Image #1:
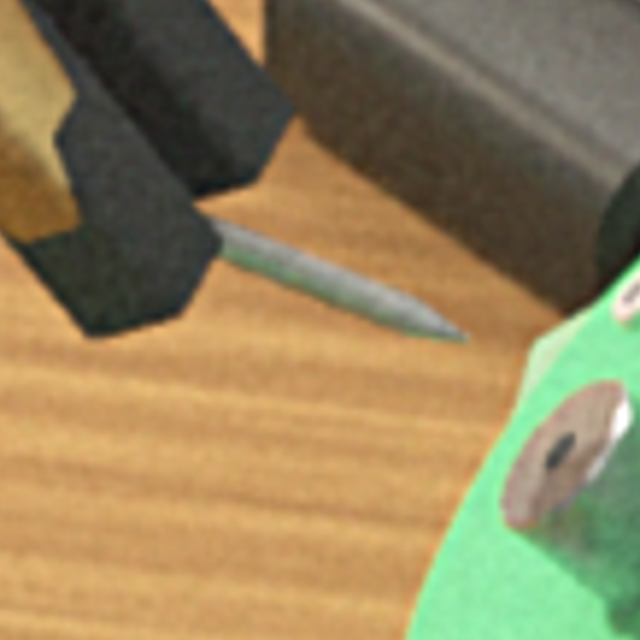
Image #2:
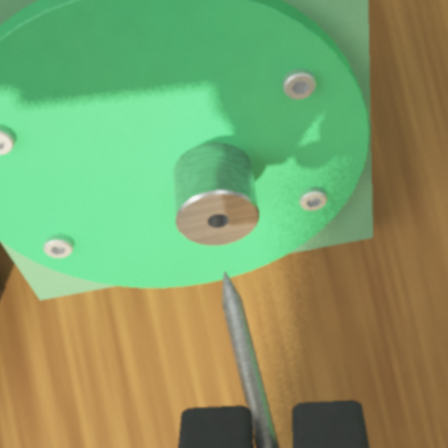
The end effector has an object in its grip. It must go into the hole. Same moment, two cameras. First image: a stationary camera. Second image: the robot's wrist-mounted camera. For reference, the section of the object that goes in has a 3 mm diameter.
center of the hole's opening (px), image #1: [560, 451]
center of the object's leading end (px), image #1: [465, 339]
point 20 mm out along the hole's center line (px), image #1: [363, 293]
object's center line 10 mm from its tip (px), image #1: [341, 289]
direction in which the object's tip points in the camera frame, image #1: [0.88, 0.35, 0.32]
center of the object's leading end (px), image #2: [224, 272]
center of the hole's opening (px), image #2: [218, 220]
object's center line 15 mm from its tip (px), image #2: [250, 375]
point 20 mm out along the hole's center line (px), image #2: [229, 329]
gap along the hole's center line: 12.6 mm
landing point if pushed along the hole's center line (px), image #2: [217, 207]
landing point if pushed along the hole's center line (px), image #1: [588, 438]
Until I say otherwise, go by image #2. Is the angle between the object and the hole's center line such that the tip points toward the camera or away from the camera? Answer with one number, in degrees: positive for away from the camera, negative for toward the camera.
-16
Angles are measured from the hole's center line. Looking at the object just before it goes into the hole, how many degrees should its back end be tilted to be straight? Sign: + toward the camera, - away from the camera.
+16°
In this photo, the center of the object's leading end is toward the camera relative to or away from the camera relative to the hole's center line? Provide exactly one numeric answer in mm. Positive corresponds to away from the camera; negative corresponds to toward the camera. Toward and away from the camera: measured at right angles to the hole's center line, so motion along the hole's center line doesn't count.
-3.4
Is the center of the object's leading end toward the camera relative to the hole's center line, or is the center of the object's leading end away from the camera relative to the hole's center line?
toward
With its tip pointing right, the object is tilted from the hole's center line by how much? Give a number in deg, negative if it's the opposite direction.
-8
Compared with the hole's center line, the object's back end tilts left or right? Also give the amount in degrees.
8° right
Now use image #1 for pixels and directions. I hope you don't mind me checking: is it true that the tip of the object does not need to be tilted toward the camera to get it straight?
Yes
